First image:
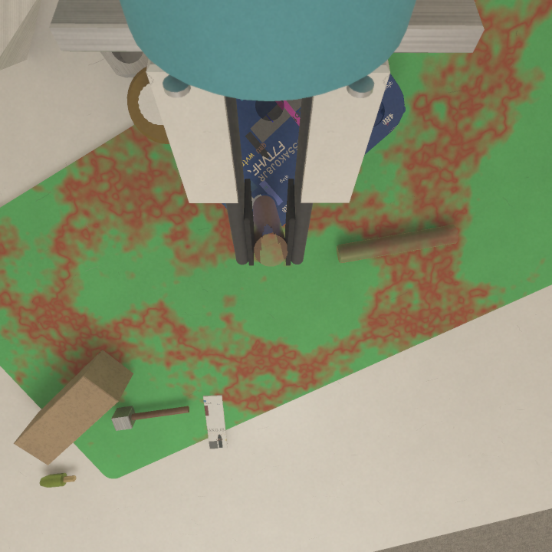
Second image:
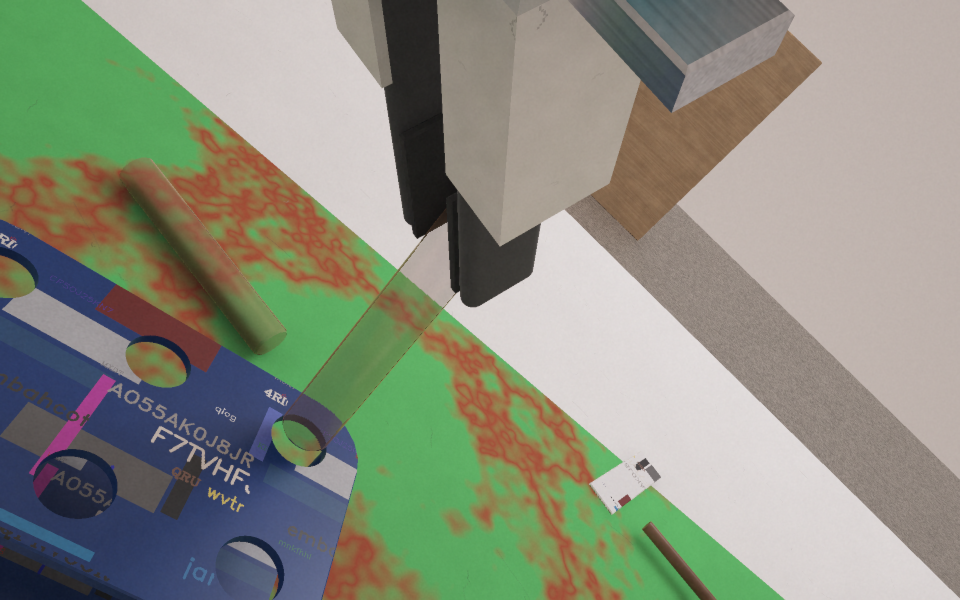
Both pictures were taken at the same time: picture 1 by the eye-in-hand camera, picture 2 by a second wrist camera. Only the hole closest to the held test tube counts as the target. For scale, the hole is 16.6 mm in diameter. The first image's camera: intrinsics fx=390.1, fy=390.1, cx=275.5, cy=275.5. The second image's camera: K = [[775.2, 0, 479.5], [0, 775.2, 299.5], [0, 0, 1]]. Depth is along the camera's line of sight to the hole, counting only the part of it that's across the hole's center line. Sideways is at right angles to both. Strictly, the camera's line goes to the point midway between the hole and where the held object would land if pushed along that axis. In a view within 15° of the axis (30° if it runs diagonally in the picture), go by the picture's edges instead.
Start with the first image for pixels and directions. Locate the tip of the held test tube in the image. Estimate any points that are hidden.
(264, 206)
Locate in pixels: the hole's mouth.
(264, 206)
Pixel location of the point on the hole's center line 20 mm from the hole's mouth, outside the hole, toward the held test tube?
(264, 213)
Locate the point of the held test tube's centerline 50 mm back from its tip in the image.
(267, 227)
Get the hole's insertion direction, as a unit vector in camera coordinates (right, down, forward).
[-0.02, -0.36, 0.93]
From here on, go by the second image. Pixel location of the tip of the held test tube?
(304, 431)
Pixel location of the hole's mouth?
(299, 440)
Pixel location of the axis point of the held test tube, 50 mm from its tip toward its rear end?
(407, 305)
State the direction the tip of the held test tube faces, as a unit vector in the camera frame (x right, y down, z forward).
[-0.59, 0.67, 0.45]
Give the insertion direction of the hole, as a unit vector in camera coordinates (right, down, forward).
[-0.60, 0.64, 0.48]
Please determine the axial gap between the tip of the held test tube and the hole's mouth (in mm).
4.6 mm
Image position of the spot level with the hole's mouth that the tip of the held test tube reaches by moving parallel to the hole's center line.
(296, 441)
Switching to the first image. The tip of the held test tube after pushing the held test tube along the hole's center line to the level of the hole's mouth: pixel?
(264, 205)
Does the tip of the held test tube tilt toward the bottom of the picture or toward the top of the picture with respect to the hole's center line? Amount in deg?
Up, 1°
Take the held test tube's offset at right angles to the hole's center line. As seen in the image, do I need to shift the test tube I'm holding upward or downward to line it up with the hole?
downward
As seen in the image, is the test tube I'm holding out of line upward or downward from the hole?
upward
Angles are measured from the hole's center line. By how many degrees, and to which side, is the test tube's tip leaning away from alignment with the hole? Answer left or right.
2 degrees, left
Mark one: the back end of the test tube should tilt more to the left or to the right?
left
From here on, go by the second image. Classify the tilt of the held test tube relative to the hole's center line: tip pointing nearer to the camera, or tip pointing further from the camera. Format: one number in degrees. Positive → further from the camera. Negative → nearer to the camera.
-2
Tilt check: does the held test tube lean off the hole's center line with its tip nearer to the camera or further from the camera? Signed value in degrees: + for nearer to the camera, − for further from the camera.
2
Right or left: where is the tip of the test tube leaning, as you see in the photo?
right
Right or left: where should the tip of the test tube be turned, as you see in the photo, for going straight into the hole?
left
